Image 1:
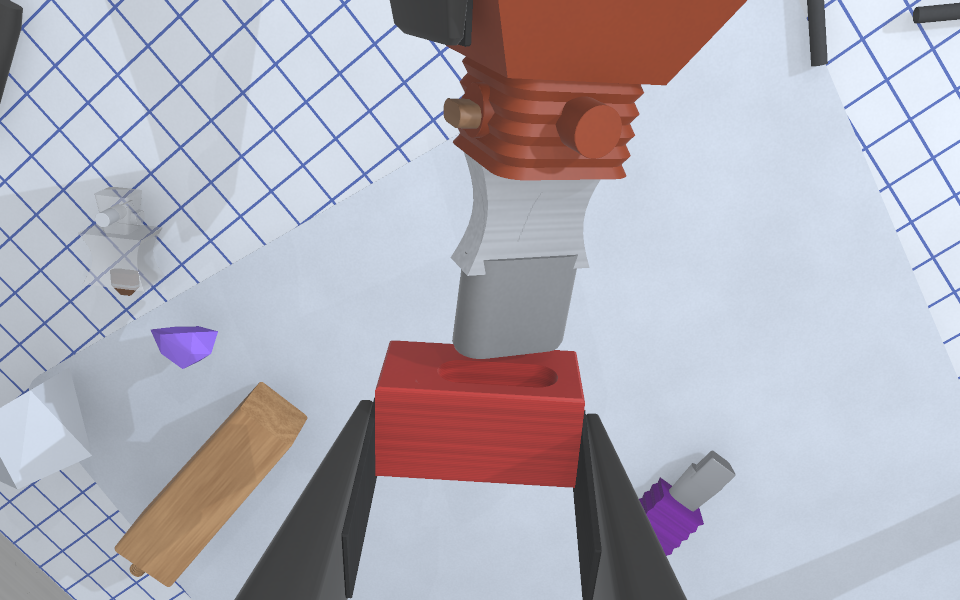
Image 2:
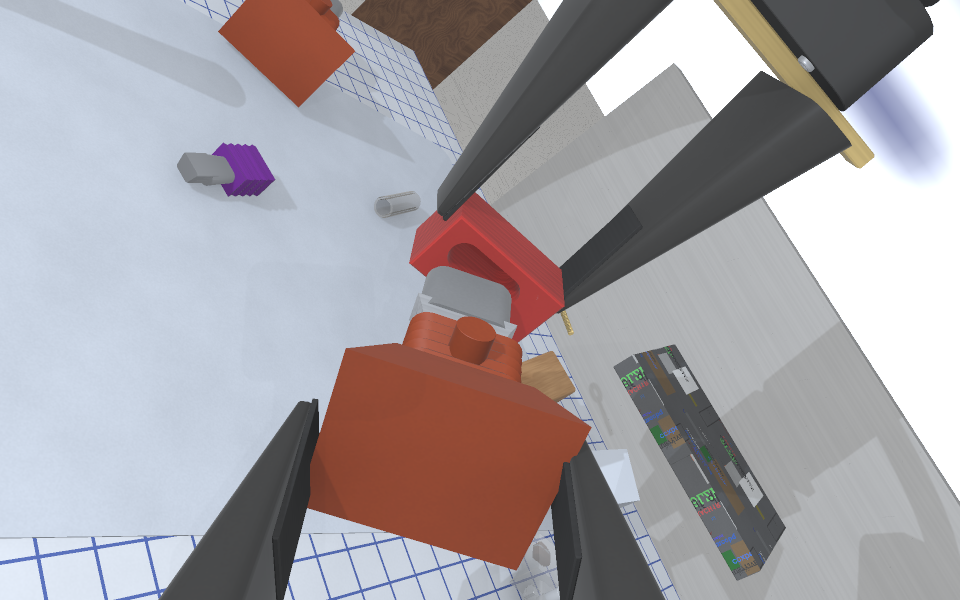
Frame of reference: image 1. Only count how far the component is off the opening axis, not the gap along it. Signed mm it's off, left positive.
-1.7 mm
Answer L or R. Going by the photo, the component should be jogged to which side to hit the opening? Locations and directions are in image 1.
L
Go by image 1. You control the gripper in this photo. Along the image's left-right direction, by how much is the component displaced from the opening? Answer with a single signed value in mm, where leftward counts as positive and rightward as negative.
-1.7 mm
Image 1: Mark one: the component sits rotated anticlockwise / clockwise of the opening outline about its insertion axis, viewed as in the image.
anticlockwise
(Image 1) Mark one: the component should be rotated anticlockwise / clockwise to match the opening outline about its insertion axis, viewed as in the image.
clockwise
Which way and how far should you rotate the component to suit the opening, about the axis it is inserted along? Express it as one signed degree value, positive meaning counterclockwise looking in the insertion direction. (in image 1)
-25.8°
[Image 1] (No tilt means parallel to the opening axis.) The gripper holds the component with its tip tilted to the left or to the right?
The tip is tilted to the left.
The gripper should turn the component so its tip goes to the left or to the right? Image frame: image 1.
So the tip goes to the right.
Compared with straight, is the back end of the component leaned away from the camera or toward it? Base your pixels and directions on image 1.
Toward the camera
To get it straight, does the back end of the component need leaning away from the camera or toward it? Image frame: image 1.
Away from the camera
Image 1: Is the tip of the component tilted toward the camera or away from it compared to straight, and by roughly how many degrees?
Away from the camera, 1.9°
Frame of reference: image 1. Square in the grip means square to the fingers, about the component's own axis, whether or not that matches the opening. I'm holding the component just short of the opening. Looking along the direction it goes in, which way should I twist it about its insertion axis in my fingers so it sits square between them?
Counterclockwise
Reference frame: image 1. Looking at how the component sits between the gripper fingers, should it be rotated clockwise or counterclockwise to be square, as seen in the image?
Counterclockwise
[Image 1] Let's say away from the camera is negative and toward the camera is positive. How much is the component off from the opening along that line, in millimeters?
-4.3 mm
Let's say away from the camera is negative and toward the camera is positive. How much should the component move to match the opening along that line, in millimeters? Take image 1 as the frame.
+4.3 mm
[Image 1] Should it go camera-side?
Yes.
